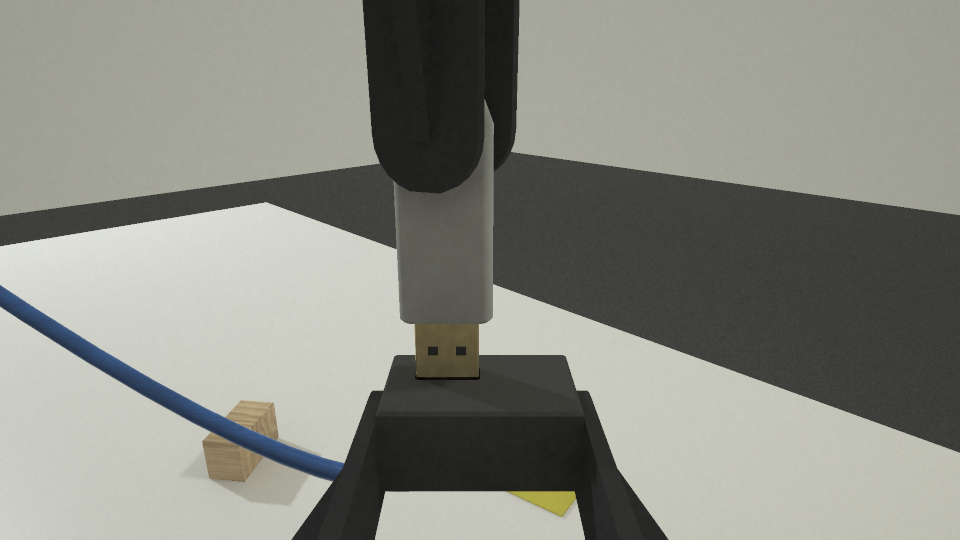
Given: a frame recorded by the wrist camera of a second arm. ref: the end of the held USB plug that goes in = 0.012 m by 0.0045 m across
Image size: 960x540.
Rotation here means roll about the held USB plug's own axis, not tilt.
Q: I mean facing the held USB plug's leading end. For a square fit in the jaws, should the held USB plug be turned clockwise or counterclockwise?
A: counterclockwise
